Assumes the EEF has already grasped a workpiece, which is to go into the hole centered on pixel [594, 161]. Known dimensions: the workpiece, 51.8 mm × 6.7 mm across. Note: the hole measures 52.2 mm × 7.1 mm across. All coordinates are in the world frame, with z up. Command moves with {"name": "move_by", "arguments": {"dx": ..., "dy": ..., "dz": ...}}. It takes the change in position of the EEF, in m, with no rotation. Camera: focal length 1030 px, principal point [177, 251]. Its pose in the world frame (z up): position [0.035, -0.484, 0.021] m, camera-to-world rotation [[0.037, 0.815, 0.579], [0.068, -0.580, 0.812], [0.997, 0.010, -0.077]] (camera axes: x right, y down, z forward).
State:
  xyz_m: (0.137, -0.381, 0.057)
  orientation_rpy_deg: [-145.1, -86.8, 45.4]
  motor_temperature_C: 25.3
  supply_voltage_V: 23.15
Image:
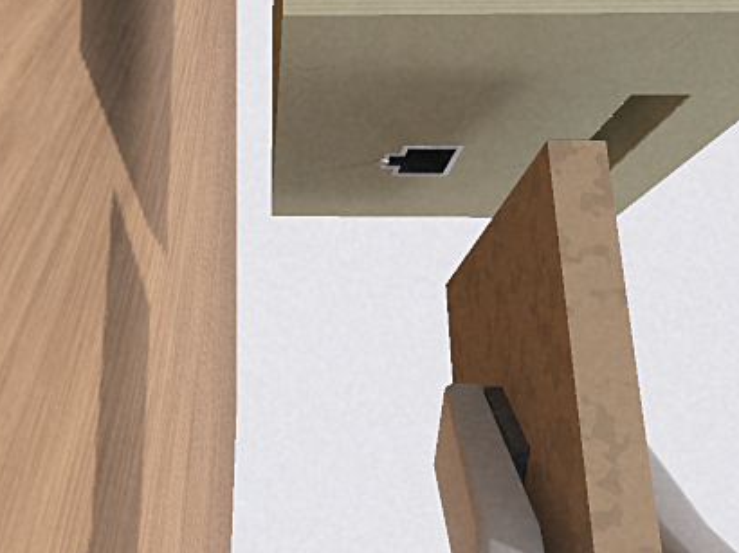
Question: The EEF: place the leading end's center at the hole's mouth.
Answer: {"name": "move_by", "arguments": {"dx": -0.002, "dy": 0.014, "dz": 0.014}}
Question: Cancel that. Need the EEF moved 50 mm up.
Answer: {"name": "move_by", "arguments": {"dx": 0.000, "dy": 0.000, "dz": 0.050}}
